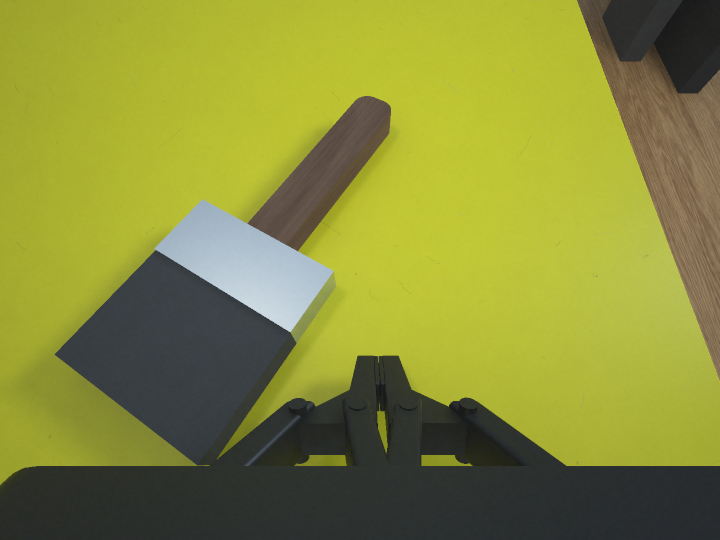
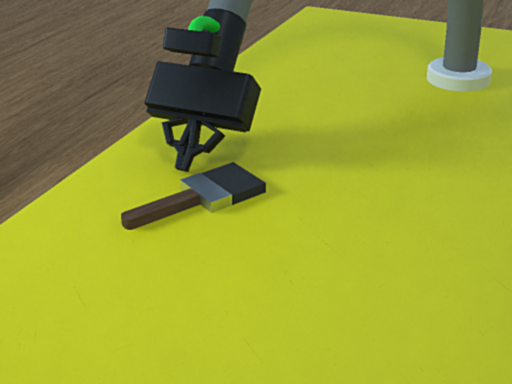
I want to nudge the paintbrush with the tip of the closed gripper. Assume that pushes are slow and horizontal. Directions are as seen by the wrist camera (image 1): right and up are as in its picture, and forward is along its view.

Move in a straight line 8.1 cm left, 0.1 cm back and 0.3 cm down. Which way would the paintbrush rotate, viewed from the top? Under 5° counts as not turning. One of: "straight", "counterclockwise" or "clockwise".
clockwise

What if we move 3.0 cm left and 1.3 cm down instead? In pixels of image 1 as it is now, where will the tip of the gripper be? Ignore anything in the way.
[285, 407]
